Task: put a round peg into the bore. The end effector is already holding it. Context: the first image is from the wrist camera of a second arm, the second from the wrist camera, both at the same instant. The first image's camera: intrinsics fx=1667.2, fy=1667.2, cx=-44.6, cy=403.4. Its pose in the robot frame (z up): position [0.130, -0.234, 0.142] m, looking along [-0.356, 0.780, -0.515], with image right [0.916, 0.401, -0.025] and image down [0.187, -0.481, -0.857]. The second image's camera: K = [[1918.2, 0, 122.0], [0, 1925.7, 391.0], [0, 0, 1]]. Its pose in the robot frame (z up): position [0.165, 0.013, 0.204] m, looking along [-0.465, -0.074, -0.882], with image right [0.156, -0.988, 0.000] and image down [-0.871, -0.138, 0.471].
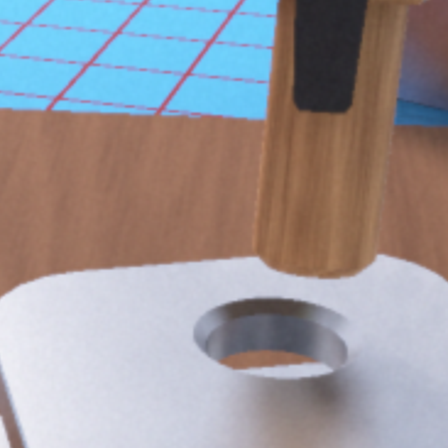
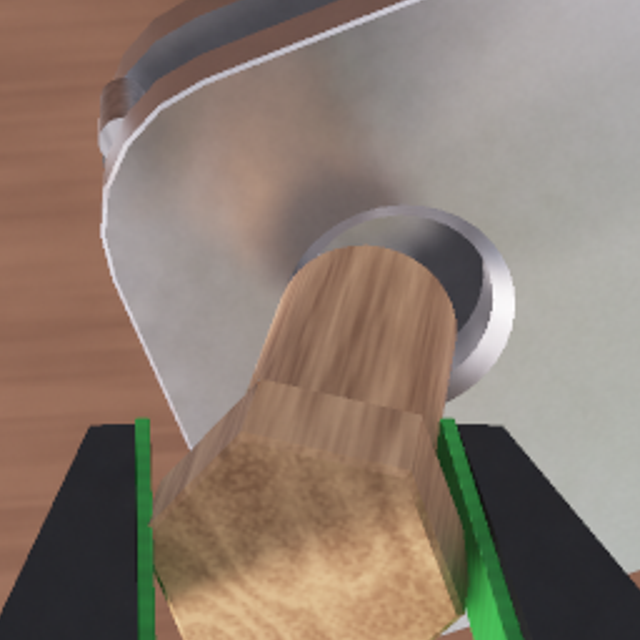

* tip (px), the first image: (311, 267)
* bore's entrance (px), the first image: (277, 336)
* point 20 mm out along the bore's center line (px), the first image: (288, 205)
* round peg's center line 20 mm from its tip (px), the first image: (328, 123)
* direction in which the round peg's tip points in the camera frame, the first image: [-0.05, 0.95, 0.32]
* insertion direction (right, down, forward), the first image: [0.03, 0.86, 0.51]
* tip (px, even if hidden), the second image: (368, 319)
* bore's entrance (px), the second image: (398, 313)
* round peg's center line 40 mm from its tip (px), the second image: (310, 532)
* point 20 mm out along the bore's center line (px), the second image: (425, 407)
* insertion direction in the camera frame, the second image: [0.00, -0.47, 0.88]
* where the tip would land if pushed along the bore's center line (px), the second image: (358, 279)
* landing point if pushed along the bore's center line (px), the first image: (306, 324)
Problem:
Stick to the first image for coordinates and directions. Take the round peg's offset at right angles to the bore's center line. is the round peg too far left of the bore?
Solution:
no
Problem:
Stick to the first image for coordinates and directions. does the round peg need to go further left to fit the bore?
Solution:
yes
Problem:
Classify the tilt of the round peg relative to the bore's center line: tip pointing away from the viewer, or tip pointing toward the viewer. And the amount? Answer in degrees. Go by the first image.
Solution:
toward, 13°
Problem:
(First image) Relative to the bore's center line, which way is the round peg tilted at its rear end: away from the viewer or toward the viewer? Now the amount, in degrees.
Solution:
away, 13°
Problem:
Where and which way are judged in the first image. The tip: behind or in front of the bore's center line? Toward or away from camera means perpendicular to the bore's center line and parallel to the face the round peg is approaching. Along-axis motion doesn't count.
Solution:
behind
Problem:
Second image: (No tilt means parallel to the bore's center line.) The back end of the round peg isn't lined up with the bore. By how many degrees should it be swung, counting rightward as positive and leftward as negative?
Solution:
+12°
